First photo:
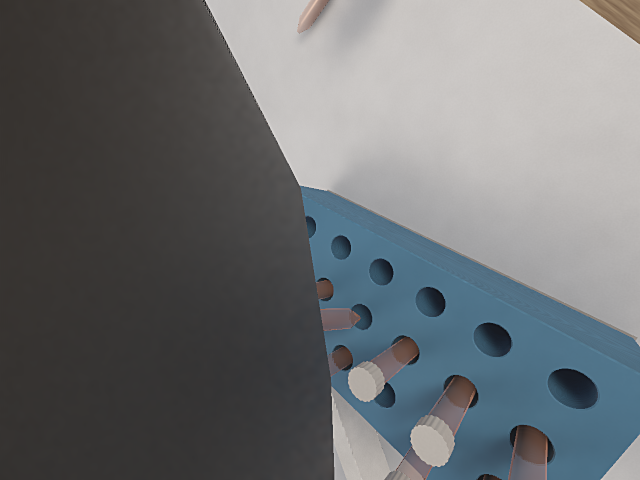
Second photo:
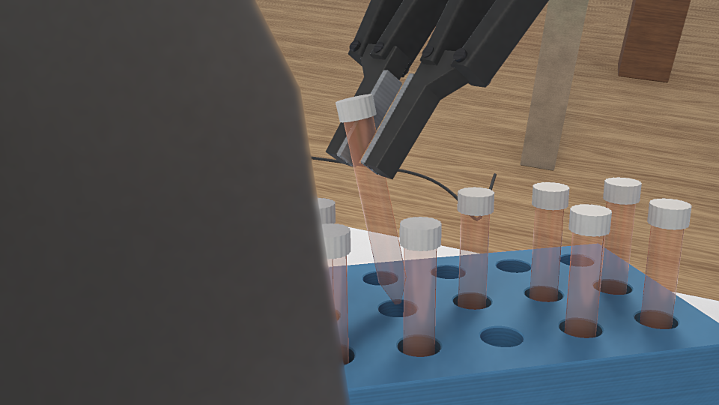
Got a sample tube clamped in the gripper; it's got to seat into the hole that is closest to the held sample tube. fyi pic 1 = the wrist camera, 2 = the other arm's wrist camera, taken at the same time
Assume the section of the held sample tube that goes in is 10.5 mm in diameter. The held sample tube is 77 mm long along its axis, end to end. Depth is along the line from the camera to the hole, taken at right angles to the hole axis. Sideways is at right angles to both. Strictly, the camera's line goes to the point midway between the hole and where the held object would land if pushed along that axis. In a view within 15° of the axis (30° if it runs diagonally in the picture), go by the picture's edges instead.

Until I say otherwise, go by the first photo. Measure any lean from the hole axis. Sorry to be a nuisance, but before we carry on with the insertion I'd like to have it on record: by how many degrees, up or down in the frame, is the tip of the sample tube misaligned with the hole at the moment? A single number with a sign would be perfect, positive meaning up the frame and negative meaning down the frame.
-12°
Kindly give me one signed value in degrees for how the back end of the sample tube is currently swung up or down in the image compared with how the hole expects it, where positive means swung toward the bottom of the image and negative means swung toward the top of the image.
-12°
